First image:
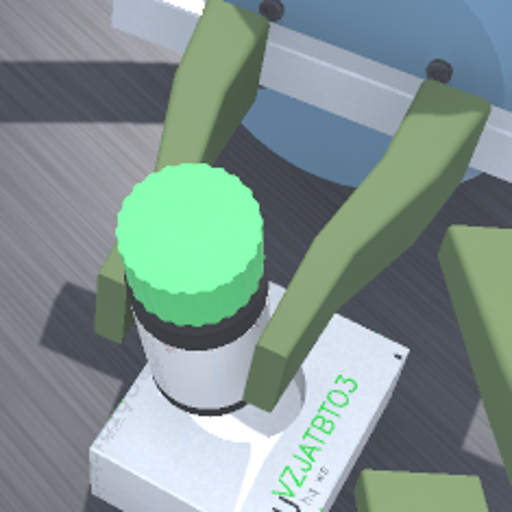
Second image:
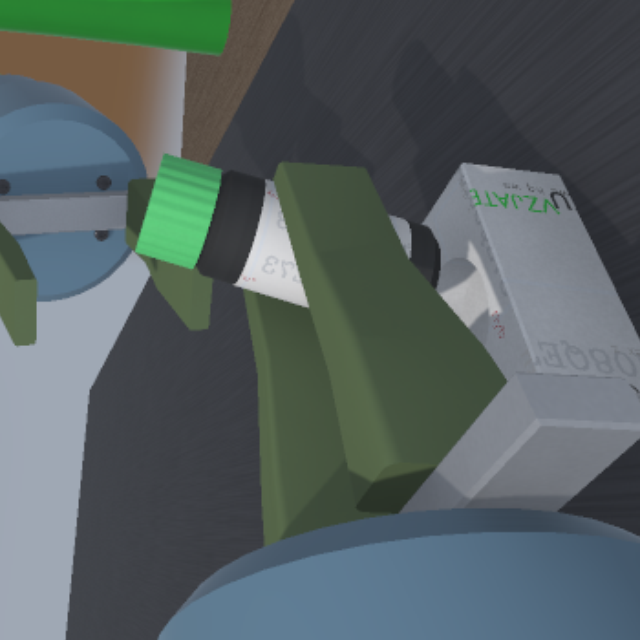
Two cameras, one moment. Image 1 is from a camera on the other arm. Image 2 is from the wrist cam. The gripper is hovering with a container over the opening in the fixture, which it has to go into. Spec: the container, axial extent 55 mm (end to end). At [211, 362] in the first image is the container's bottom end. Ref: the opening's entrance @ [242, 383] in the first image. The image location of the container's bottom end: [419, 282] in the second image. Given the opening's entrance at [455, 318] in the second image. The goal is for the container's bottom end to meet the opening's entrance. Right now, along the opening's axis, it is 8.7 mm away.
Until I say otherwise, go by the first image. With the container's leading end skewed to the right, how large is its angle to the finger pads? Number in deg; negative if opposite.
3
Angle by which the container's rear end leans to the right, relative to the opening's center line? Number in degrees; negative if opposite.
-6
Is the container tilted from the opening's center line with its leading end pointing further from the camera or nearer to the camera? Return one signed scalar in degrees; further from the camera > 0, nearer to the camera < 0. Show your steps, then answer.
Leading end at [211, 362]
50 mm back along its center line: [191, 243]
If it were straight, that would be at [231, 199]
The difference has a component of 45.8 px nearer to the camera
At about 5.47 px/mm, that's 45.8 / 5.47 = 8.4 mm
Its rear end leans asin(8.4 / 50) = 10° that way, so its leading end points further from the camera
So: 10
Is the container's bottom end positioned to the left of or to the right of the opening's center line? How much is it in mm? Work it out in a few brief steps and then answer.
Leading end at [211, 362], opening at [242, 383]
Gap along the axis ≈ 8.7 mm
Pushed straight in, it lands at [208, 384]
Its miss has a component of 33.6 px to the left
Scale that way ≈ 5.31 px/mm
Offset = 33.6 / 5.31 = 6.3 mm
So: 6.3 mm left
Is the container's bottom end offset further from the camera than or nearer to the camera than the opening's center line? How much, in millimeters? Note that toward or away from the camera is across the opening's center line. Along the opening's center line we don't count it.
1.3 mm nearer
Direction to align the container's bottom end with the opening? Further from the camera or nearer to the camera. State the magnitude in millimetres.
1.3 mm further
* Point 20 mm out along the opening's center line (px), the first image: [251, 330]
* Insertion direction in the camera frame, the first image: [0.01, 0.54, 0.84]
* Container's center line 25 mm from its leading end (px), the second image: [295, 245]
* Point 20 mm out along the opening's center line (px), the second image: [356, 305]
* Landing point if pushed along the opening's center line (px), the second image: [462, 287]
